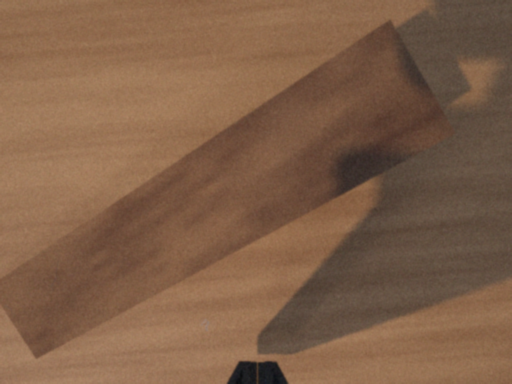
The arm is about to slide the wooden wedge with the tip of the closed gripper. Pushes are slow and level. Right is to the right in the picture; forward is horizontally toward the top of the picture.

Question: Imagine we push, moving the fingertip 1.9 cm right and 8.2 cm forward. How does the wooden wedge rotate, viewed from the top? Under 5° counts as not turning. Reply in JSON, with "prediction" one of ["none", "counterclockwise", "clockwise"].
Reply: {"prediction": "counterclockwise"}

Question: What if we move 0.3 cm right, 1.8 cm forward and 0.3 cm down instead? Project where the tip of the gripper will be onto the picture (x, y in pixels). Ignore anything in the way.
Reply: (267, 298)
